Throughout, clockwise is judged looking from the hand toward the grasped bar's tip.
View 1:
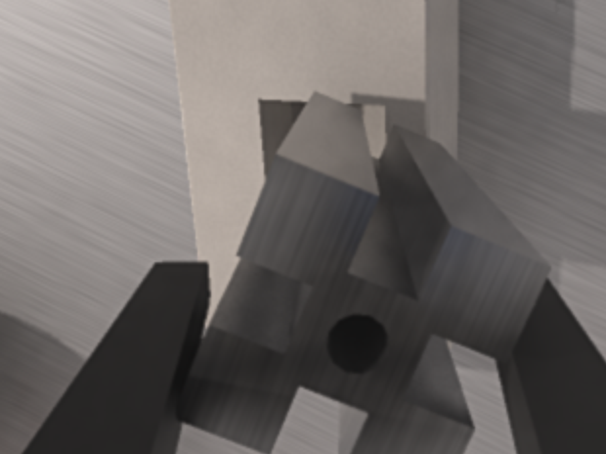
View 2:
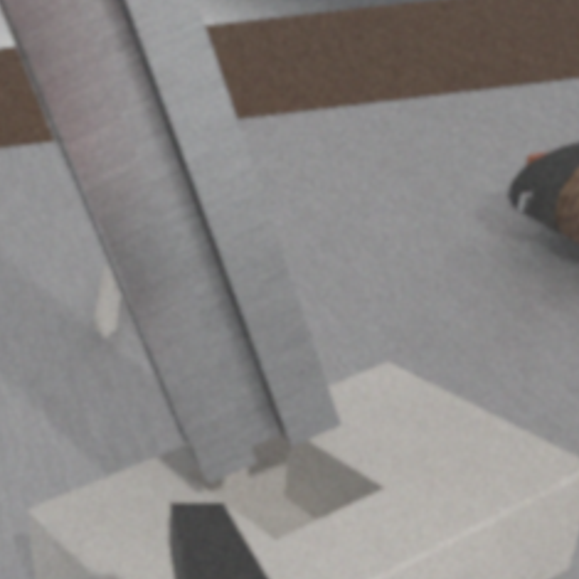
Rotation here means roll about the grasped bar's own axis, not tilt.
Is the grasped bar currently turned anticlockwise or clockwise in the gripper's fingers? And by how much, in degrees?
clockwise, 22°
